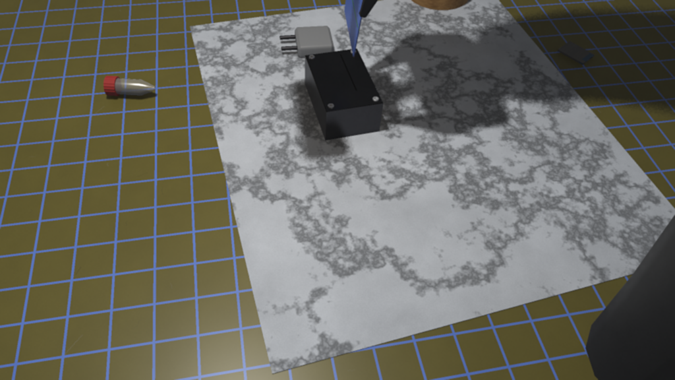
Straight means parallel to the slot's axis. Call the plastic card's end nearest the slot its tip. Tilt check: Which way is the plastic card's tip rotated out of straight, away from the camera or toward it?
The tip is rotated 11° away from the camera.

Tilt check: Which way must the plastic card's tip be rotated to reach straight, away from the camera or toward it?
The tip must be rotated 11° toward the camera.

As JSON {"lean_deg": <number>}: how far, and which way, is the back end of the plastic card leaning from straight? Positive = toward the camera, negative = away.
{"lean_deg": 11}

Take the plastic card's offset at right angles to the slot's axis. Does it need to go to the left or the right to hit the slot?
right

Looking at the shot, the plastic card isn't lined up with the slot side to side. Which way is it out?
Left

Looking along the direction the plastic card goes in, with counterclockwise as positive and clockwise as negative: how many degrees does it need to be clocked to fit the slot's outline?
7°

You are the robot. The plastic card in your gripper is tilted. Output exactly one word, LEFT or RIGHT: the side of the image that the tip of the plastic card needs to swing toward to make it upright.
RIGHT

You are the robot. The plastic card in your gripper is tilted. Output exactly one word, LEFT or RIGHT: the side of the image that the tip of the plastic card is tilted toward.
LEFT

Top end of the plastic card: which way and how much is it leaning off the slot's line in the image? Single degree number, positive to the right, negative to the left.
4°
